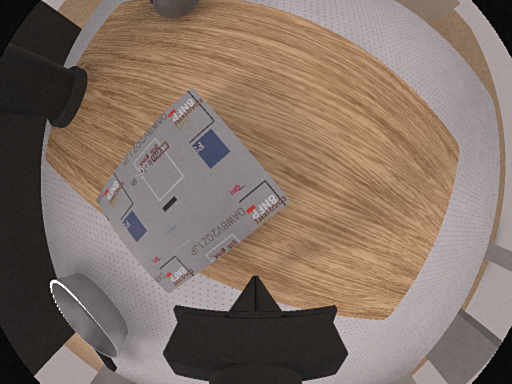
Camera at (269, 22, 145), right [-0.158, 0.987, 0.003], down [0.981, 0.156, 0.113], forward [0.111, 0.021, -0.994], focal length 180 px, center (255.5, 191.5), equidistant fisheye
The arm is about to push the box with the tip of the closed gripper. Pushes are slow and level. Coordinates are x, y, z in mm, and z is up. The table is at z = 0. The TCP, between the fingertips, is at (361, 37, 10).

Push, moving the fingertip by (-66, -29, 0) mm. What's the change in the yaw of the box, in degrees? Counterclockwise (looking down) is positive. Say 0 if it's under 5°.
19

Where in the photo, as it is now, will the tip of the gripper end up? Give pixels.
(232, 202)

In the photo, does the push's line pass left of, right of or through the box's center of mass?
Right of it
